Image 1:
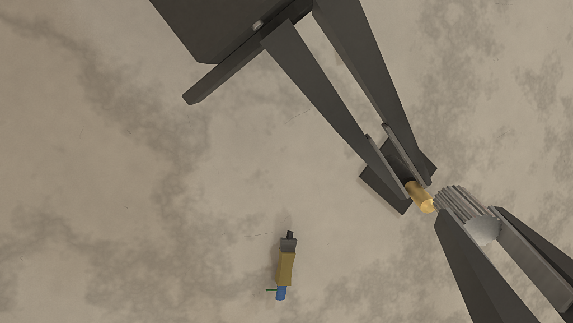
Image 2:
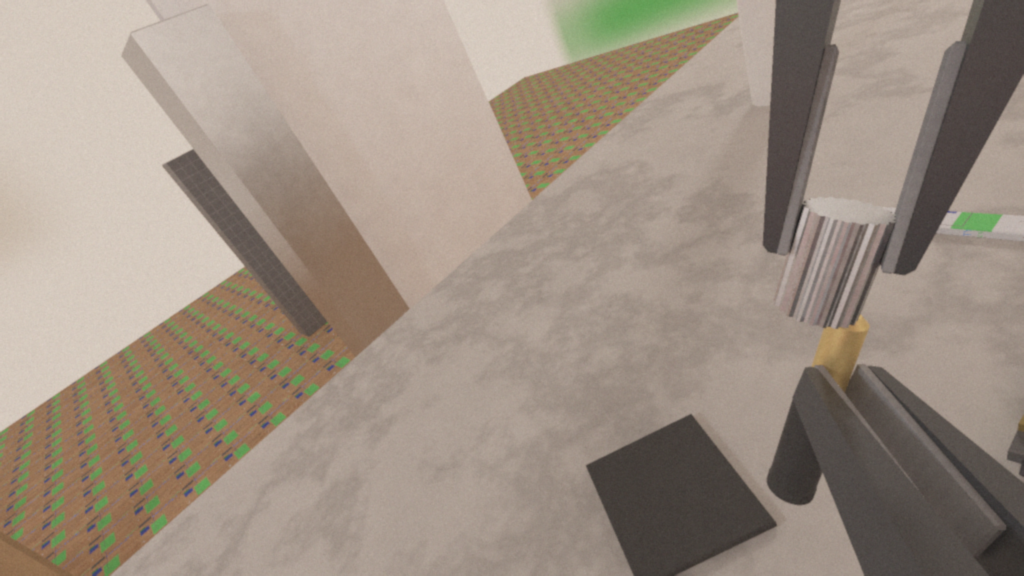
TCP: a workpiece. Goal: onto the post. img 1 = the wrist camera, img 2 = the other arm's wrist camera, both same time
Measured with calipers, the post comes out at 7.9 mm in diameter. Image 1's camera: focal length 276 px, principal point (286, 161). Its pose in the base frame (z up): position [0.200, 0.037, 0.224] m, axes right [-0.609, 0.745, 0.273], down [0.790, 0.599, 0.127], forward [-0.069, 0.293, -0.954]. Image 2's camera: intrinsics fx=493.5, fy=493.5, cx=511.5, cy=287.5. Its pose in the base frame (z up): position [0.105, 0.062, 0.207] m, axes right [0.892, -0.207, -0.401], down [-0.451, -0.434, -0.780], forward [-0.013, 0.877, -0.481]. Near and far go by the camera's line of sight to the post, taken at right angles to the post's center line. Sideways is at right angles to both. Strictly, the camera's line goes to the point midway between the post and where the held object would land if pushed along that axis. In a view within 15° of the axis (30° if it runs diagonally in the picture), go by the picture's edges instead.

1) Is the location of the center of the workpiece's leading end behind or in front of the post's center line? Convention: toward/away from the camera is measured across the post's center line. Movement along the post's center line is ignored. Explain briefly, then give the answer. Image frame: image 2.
Image 2: leading end at (814, 308), post at (850, 314)
Image 1: leading end at (450, 200), post at (430, 208)
Let g be the gap along the axis, d the offset away from image 2's camera, and s the offset to the right in image 2
s ≈ -6.7 mm
In image 2 it looks -0.8 mm out along the axis: 0.89 g + 0.46 d + 0.01 s = -0.8
In image 1 it looks 8.9 mm across the axis (right is positive): -0.7 d - 0.71 s = 8.9
Solving: g = 2.2 mm, d = -5.9 mm
Final answer: in front
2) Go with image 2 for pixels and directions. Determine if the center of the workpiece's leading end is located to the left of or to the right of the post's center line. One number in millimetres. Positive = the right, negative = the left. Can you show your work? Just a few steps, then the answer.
Leading end at (814, 308), post at (850, 314)
Gap along the axis ≈ 2.3 mm
Pushed straight on, it lands at (811, 317)
Its miss has a component of 36.3 px to the left
Scale that way ≈ 5.44 px/mm
Offset = 36.3 / 5.44 = 6.7 mm
Final answer: -6.7
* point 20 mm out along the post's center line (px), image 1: (454, 234)
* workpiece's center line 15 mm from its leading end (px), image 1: (469, 220)
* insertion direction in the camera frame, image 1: [0.00, -0.38, 0.92]
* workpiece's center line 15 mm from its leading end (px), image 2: (836, 244)
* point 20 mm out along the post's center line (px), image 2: (880, 229)
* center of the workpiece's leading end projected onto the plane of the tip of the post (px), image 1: (447, 197)
